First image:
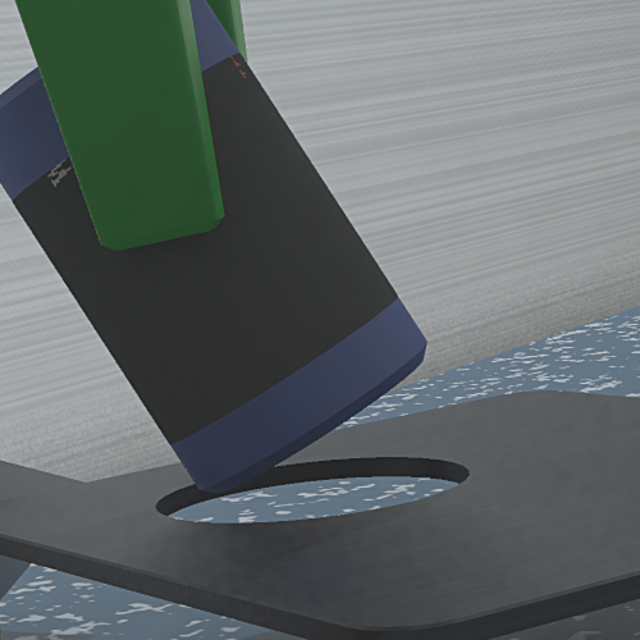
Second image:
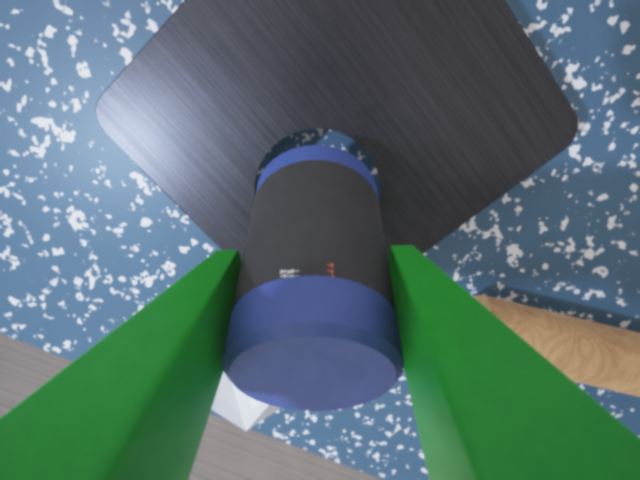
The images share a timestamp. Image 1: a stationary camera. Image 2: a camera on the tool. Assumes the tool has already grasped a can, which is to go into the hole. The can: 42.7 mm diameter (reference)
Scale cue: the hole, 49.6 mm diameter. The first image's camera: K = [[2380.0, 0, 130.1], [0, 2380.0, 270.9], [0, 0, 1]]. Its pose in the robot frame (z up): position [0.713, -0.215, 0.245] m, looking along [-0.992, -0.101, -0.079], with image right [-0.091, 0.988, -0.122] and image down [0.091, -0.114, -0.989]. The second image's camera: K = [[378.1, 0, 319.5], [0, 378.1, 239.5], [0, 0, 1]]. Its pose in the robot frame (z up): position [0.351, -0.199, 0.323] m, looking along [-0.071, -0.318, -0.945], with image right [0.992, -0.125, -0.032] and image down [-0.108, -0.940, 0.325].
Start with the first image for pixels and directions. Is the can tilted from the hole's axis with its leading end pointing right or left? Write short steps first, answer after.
Leading end at (319, 425)
30 mm back along its center line: (214, 264)
If it were straight, that would be at (296, 235)
The difference has a component of 85.0 px left
At about 6.41 px/mm, that's 85.0 / 6.41 = 13.3 mm
Its tail end leans asin(13.3 / 30) = 26° that way, so its leading end points right
Answer: right

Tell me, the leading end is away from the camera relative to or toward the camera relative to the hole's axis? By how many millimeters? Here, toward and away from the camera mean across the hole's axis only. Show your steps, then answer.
The first image: leading end at (319, 425), hole at (311, 488)
The second image: leading end at (316, 193), hole at (317, 194)
Let g be the gap along the axis, d the offset away from the first image's camera, and s the offset to the right in the first image
s ≈ 2.3 mm
In the first image it looks 9.6 mm out along the axis: 0.98 g + 0.18 d = 9.6
In the second image it looks -0.2 mm across the axis (right is positive): -0.94 d - 0.33 s = -0.2
Solving: g = 9.9 mm, d = -0.6 mm
Answer: 0.6 mm toward

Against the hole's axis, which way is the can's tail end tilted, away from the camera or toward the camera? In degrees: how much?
3° away
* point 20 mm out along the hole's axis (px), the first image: (296, 362)
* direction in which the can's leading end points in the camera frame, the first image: [0.54, 0.84, -0.01]
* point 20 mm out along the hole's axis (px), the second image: (315, 207)
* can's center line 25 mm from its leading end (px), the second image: (315, 243)
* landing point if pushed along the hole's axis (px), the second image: (317, 188)
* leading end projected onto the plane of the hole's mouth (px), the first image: (326, 487)

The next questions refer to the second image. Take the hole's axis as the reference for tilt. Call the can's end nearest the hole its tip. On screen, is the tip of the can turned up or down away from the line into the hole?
up
